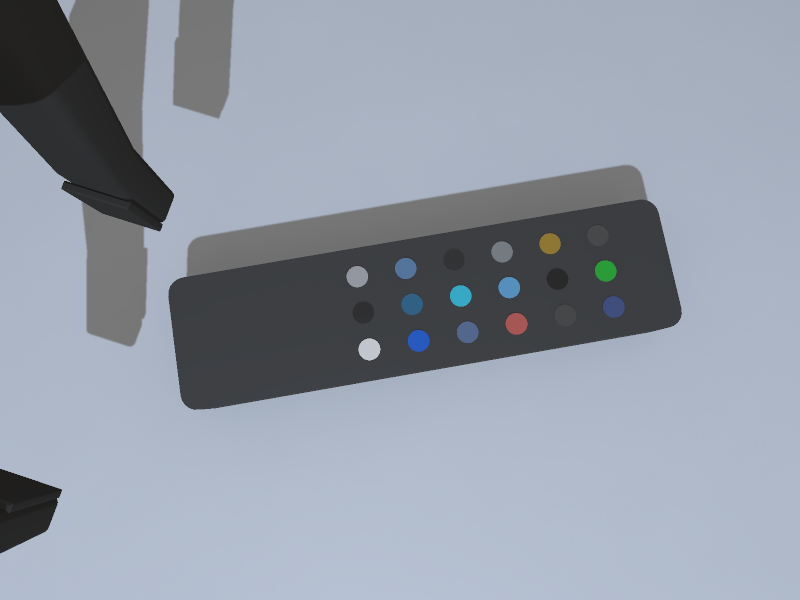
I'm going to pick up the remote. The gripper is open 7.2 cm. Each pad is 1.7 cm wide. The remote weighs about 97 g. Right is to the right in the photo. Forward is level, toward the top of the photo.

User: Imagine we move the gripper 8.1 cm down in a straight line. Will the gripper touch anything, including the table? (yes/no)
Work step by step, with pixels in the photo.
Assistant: Path of the gripper's tip: (83, 347) to (183, 361)
Height above the table: 5.1 cm to -3.0 cm
After 5.2 cm, a finger hits the table at (170, 249).
Answer: yes
